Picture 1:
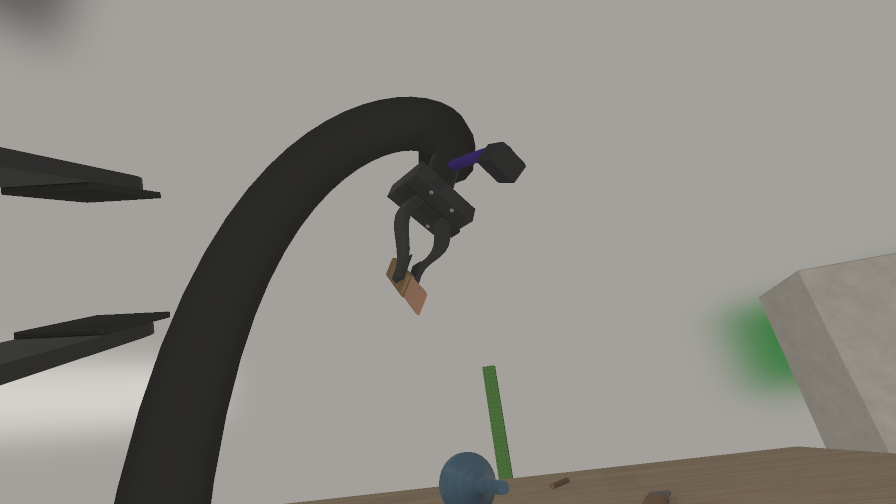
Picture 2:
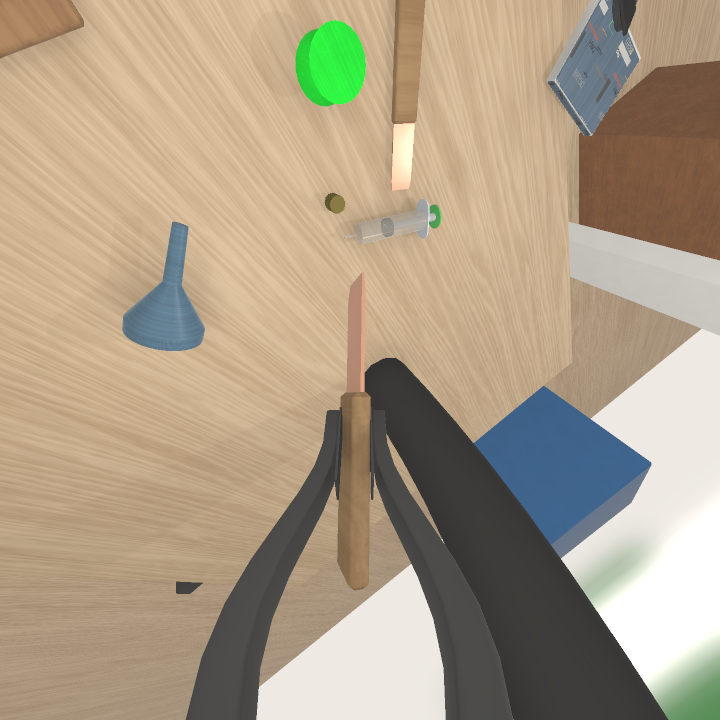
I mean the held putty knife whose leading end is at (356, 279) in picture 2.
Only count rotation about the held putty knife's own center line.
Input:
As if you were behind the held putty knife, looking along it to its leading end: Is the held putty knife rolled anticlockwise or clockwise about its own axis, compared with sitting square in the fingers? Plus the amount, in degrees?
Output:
clockwise, 18°
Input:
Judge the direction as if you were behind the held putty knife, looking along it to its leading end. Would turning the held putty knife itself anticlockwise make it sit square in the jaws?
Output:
yes
